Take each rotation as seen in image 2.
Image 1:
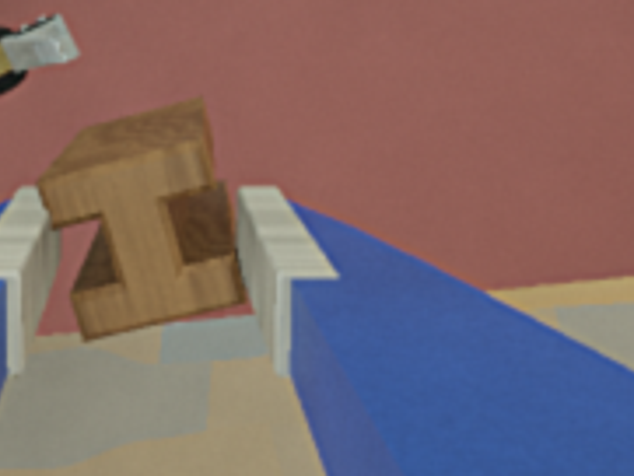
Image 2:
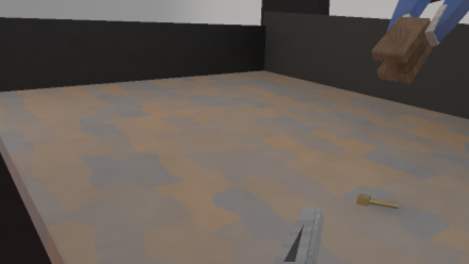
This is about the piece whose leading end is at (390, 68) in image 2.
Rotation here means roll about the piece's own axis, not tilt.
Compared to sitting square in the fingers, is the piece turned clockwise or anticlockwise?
clockwise

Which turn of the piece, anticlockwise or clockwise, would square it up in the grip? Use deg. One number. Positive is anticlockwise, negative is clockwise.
16
